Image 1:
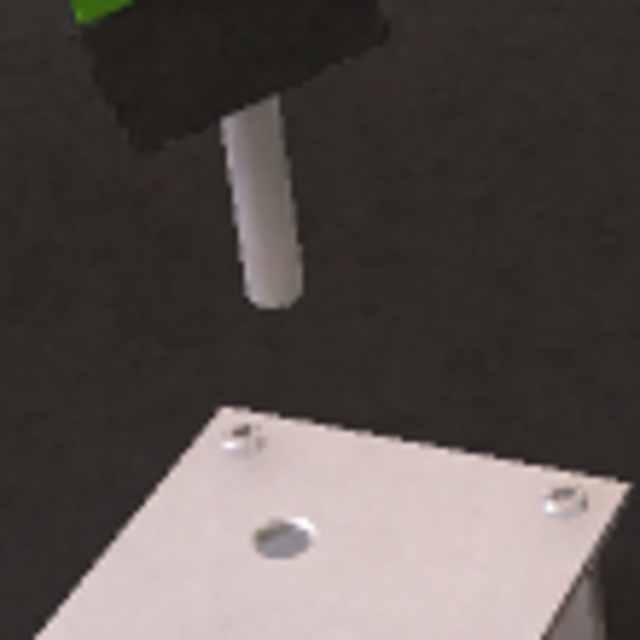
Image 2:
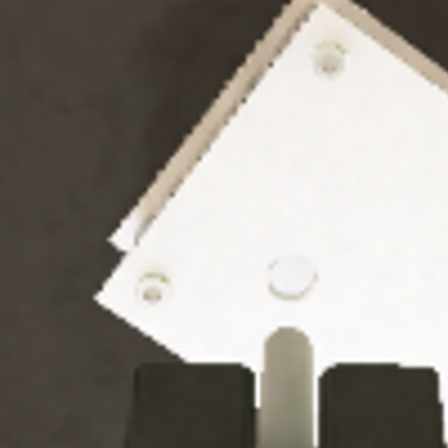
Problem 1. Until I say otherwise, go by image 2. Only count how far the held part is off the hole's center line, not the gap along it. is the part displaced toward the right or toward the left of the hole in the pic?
toward the left
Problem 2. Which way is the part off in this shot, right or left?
It's off to the left.
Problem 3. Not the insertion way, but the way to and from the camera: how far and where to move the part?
3 mm farther from the camera
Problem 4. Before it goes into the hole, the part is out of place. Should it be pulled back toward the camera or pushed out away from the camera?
Pushed out
